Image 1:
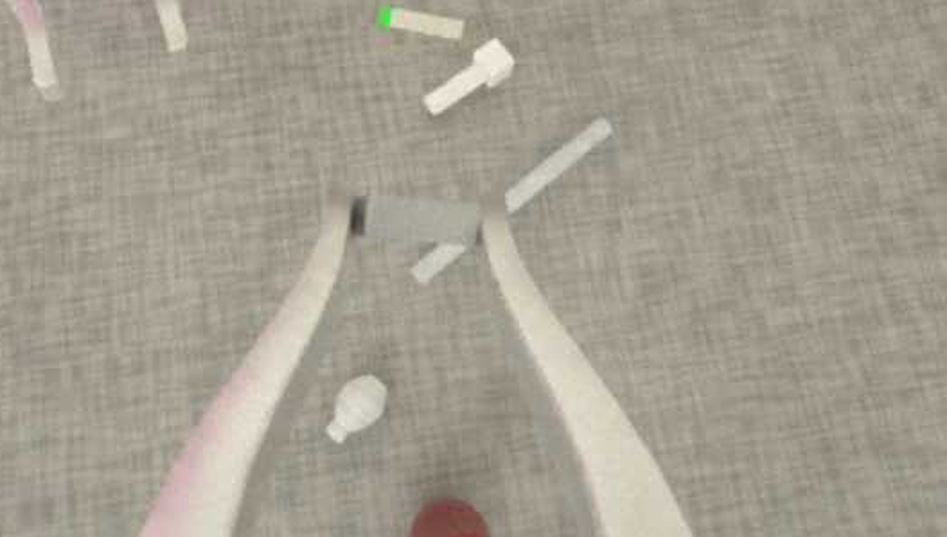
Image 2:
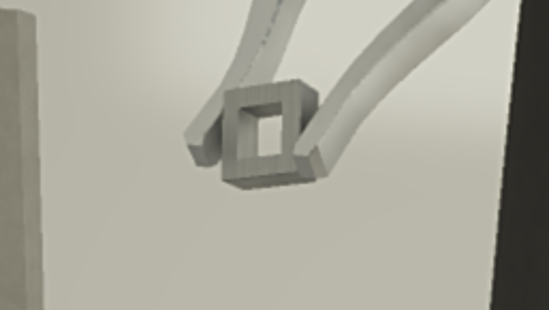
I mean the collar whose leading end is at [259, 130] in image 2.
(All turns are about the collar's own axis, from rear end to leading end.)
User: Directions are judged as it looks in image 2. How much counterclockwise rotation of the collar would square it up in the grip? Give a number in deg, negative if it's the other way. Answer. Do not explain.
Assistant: -9
